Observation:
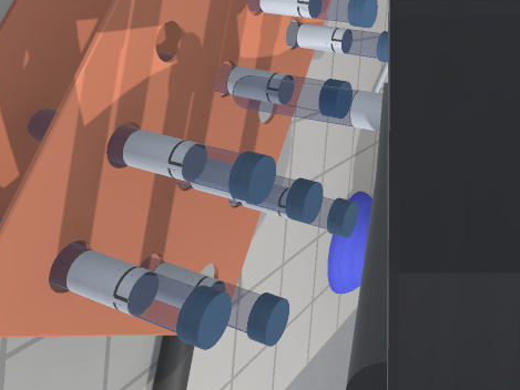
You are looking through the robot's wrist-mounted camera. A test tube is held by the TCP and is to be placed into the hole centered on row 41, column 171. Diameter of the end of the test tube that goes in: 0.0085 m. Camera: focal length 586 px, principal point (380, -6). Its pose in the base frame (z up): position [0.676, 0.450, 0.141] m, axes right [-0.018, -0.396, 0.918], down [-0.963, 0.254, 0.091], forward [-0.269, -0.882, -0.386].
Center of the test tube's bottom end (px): (236, 90)
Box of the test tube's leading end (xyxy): [231, 82, 240, 97]
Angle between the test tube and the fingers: 66.8°
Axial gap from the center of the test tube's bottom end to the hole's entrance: 17.0 mm
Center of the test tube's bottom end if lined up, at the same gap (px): (224, 49)
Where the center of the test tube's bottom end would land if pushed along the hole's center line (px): (184, 80)
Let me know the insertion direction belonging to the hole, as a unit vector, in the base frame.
[0.00, 0.00, -1.00]
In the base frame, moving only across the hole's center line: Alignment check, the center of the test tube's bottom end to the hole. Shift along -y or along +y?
+y
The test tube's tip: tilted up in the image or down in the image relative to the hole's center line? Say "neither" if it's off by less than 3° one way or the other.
neither
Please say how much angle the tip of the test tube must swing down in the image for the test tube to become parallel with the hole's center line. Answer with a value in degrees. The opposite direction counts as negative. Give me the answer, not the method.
-1.5
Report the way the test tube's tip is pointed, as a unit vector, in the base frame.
[-0.03, 0.00, -1.00]
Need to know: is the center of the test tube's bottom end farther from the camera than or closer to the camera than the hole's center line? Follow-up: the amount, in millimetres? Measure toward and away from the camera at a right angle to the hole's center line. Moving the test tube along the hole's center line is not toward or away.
8.2 mm farther
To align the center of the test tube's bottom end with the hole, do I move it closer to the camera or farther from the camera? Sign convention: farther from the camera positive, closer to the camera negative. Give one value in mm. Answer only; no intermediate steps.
-8.2
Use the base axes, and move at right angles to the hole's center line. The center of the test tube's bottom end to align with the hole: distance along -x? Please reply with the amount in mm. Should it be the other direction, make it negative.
-12.2
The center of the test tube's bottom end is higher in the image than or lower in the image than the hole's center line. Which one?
Lower
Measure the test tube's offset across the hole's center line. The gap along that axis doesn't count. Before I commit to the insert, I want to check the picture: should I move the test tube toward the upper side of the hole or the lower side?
Move it toward the upper side in the picture.
